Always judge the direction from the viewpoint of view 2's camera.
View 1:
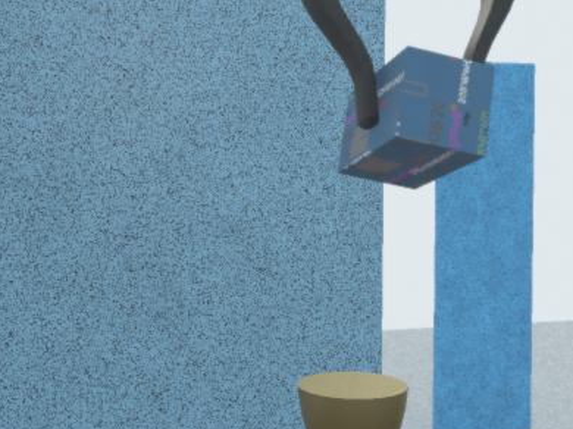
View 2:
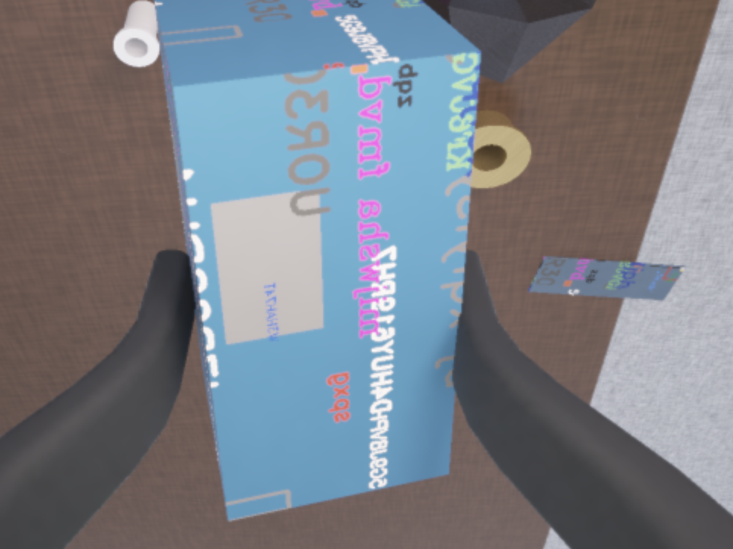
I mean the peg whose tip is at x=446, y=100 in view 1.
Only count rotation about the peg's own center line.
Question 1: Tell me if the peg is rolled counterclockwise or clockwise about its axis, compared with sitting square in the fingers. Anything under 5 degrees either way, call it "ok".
Counterclockwise

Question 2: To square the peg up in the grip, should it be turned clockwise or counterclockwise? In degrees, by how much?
Clockwise, 13 degrees
